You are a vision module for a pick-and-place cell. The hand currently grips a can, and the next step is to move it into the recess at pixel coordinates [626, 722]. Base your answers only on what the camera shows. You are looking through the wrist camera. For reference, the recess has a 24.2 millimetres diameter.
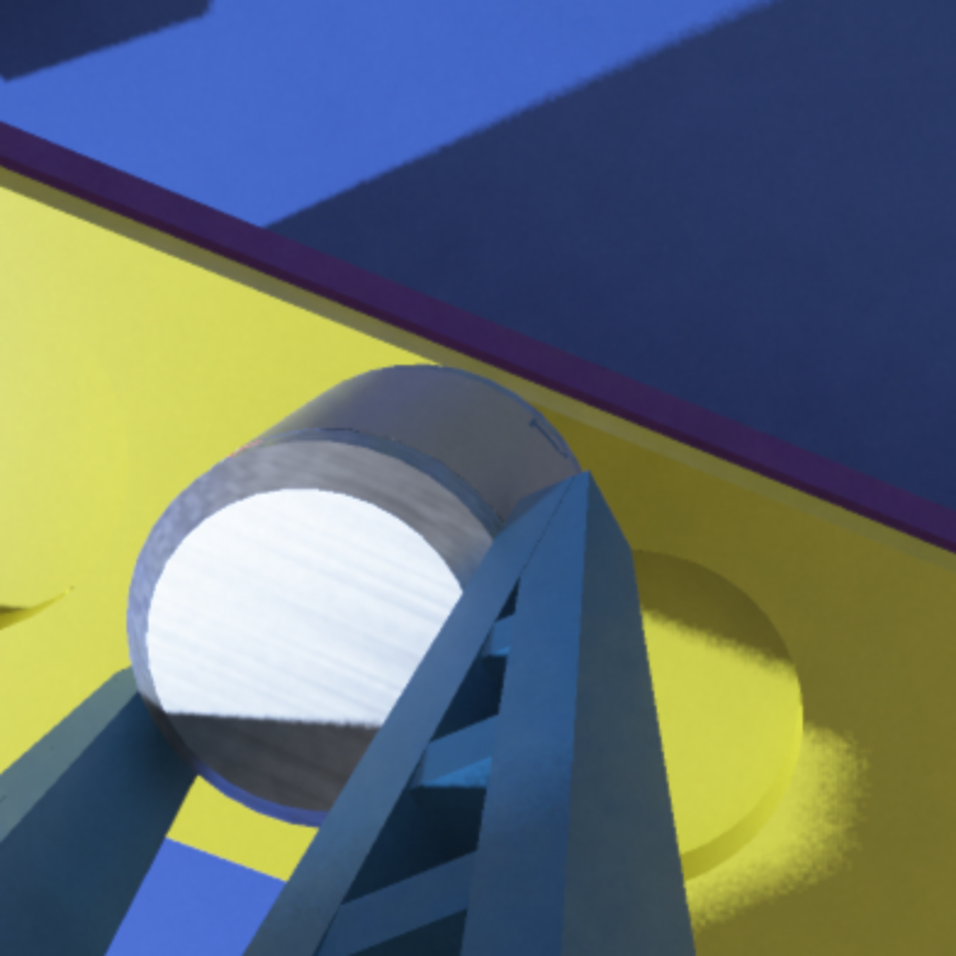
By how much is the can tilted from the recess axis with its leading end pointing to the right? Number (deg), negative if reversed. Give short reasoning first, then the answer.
Leading end at [435, 523]
20 mm back along its center line: [329, 635]
If it were straight, that would be at [386, 608]
The difference has a component of 48.6 px to the left
At about 19.37 px/mm, that's 48.6 / 19.37 = 2.5 mm
Its back end leans asin(2.5 / 20) = 7° that way, so its leading end points to the right
So: 7
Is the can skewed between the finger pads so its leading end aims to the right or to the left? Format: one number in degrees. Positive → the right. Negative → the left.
0
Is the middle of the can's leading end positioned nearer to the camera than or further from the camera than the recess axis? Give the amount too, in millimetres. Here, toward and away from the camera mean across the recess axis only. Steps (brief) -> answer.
Leading end at [435, 523], recess at [626, 722]
Gap along the axis ≈ 8.9 mm
Pushed straight in, it lands at [452, 493]
Its miss has a component of 177.8 px nearer to the camera
Scale that way ≈ 14.48 px/mm
Offset = 177.8 / 14.48 = 12.3 mm
So: nearer, 12.3 mm
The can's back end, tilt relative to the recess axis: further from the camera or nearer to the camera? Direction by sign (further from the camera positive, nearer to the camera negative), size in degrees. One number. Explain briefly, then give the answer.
Leading end at [435, 523]
20 mm back along its center line: [329, 635]
If it were straight, that would be at [386, 608]
The difference has a component of 41.3 px further from the camera
At about 18.64 px/mm, that's 41.3 / 18.64 = 2.2 mm
Its back end leans asin(2.2 / 20) = 6° that way, so its leading end points nearer to the camera
So: 6
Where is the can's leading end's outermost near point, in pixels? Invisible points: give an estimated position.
[468, 394]
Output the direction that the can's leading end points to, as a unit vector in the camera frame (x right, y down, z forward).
[0.07, -0.18, 0.98]
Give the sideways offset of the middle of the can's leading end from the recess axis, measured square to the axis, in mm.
19.7 mm
